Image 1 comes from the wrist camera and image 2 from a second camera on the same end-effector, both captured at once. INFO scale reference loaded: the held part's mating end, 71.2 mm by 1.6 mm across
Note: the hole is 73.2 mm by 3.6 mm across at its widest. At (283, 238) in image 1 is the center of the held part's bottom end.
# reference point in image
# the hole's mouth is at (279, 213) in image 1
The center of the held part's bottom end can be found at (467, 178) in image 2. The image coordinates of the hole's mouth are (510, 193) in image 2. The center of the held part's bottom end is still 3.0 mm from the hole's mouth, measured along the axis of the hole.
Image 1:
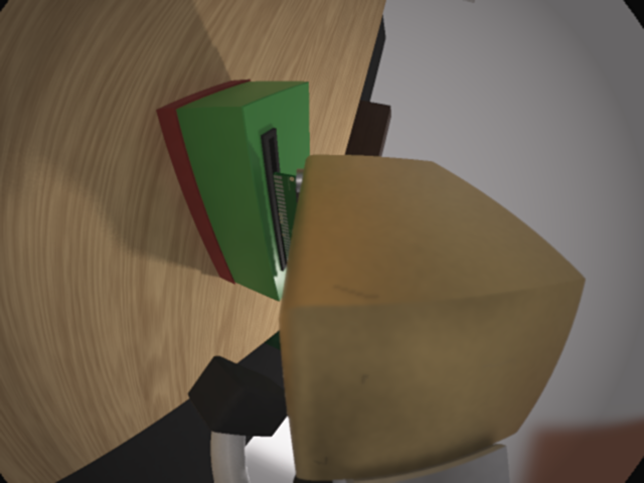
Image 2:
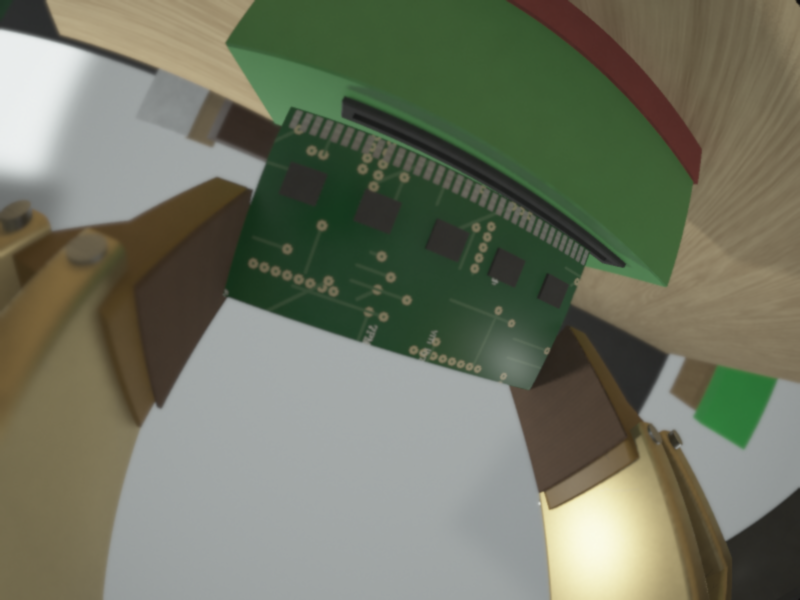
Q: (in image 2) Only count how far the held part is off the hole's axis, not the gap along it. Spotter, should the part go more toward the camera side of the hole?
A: No
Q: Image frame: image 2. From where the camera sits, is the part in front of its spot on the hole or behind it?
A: in front
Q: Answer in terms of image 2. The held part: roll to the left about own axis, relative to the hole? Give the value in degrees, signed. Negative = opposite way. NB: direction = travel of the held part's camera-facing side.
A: 0
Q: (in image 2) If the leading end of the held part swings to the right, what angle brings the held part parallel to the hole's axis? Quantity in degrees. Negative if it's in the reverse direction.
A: 1
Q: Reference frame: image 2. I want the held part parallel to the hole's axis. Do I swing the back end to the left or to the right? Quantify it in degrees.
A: Left, 1 degree
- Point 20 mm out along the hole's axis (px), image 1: (320, 224)
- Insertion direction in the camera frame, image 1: [-0.92, -0.29, 0.28]
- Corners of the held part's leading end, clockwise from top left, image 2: (298, 108), (587, 248), (582, 247), (299, 110)
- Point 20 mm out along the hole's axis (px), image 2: (475, 277)
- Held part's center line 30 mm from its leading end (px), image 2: (410, 321)
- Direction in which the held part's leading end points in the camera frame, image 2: [0.36, -0.92, -0.17]
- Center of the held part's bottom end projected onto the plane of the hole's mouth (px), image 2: (472, 164)
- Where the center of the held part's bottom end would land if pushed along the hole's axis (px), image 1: (278, 236)
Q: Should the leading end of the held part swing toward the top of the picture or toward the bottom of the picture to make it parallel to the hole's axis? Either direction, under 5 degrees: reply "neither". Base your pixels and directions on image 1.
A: neither
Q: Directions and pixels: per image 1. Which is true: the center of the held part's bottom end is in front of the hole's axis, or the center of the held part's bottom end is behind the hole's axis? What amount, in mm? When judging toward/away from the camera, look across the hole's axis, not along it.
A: Behind, 6.0 mm
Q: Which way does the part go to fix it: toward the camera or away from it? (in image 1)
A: Toward the camera, 6.0 mm.
